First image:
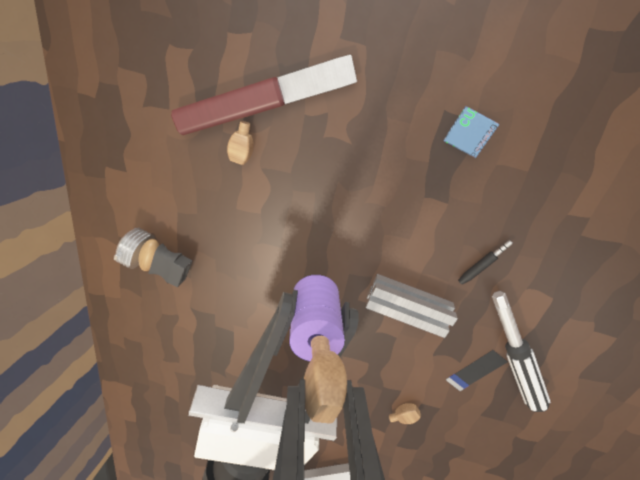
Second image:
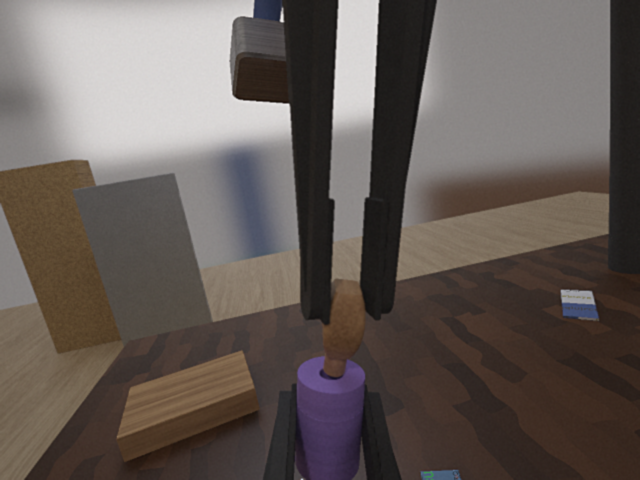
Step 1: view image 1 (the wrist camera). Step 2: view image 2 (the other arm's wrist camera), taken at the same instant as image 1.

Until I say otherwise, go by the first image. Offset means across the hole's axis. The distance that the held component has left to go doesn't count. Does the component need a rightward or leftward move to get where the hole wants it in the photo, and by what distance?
Leftward, 1 mm
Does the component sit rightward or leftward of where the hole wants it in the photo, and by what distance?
Rightward, 1 mm
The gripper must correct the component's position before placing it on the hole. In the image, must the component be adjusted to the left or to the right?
To the left
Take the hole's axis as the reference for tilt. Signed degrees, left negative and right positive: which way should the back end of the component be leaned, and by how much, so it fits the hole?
-3°
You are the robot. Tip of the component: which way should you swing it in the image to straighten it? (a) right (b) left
a
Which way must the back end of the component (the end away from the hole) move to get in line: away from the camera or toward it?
Toward it
